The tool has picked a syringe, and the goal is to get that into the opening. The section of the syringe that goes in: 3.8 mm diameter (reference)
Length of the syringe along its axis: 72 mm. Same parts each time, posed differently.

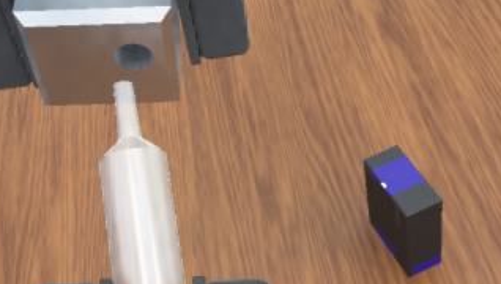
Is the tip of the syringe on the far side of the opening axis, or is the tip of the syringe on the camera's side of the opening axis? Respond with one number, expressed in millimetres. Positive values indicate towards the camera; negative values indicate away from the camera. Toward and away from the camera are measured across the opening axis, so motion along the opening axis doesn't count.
1.0

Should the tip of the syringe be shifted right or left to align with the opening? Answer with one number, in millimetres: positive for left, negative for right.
-1.6

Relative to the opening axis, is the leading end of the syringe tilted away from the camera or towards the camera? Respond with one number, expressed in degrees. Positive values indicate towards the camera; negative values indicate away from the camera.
19
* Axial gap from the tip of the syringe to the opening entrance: 7.1 mm

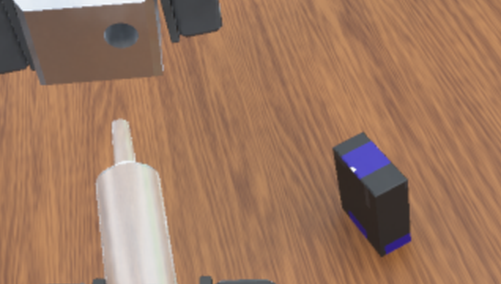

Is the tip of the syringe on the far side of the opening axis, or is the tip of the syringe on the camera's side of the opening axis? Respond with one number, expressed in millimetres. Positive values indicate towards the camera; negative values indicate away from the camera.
-2.6

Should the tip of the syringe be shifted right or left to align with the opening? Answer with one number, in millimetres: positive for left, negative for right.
-0.2

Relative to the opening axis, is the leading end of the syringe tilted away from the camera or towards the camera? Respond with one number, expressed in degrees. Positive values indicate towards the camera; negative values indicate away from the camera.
-1
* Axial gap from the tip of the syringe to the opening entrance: 20.0 mm

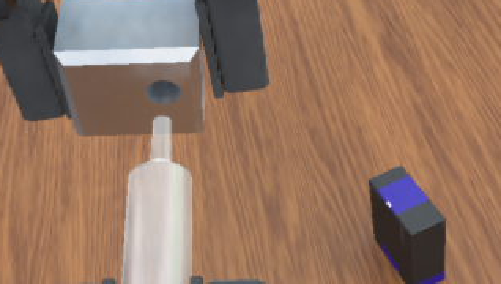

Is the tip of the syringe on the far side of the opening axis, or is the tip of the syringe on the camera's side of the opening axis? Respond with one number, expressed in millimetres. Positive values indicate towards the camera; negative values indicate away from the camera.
0.0

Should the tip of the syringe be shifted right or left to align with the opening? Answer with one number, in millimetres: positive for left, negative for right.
0.0

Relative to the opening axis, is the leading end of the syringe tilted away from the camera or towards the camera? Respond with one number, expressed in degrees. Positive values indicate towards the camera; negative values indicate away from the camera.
0
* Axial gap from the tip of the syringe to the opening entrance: 6.8 mm
